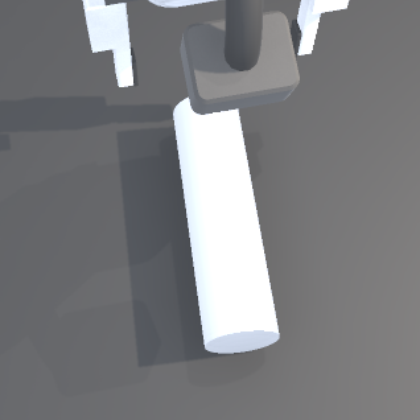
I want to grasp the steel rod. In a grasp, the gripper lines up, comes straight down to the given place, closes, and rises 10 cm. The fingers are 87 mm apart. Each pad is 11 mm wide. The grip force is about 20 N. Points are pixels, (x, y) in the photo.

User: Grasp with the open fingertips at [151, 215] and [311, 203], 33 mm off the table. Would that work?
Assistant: No.
